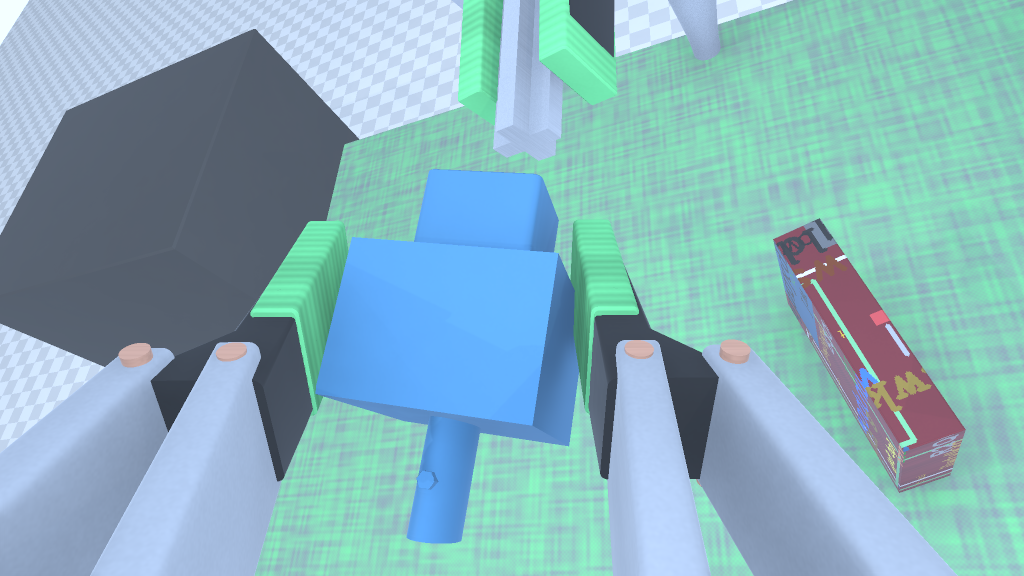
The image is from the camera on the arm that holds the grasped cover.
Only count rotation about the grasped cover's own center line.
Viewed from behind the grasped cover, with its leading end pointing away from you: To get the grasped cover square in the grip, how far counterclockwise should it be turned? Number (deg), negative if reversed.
-13
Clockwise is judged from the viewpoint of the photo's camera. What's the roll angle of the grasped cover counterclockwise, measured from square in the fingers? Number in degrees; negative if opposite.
+13
